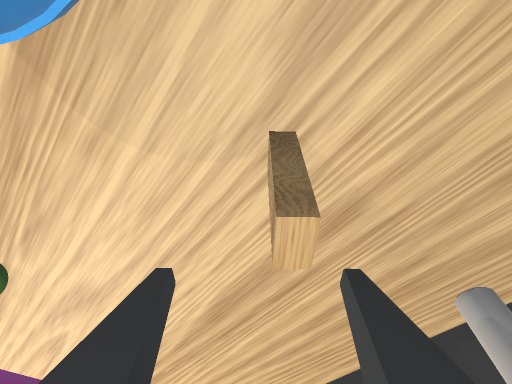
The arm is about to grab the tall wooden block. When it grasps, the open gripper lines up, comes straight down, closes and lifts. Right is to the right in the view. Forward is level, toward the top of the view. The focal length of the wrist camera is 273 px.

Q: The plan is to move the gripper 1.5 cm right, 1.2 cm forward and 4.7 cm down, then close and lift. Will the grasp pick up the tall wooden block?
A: Yes.

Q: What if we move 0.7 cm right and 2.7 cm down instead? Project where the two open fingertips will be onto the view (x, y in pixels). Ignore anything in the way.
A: (201, 231) and (341, 232)

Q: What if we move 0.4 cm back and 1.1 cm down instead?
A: (181, 261) and (334, 261)
